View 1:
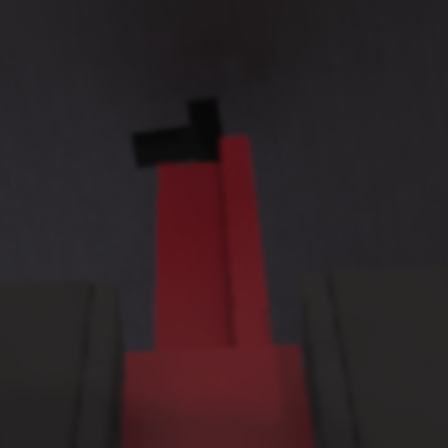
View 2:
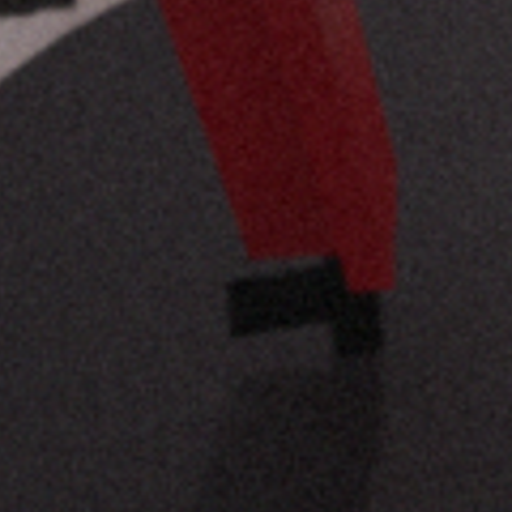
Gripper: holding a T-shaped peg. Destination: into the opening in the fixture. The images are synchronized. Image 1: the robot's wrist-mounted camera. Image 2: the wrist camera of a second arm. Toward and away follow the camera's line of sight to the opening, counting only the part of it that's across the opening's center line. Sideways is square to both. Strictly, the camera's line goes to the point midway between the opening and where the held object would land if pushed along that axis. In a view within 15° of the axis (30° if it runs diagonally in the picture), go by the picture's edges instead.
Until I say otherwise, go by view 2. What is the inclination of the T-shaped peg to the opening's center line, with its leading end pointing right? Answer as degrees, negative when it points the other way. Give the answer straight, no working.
-1

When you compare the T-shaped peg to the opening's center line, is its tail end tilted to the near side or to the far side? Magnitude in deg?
1° to the far side

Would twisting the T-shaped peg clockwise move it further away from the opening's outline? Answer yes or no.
Yes

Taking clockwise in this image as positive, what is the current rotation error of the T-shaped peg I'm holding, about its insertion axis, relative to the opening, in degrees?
+6°
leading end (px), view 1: (204, 179)
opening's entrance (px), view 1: (178, 144)
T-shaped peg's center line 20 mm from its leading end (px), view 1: (209, 280)
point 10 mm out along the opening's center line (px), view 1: (178, 188)
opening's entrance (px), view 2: (303, 297)
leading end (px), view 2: (323, 229)
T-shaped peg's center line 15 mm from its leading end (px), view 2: (288, 117)
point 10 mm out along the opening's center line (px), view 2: (279, 230)
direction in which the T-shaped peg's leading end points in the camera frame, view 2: [-0.04, 0.54, 0.84]
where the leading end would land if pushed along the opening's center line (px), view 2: (343, 289)
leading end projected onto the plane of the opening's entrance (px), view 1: (203, 140)
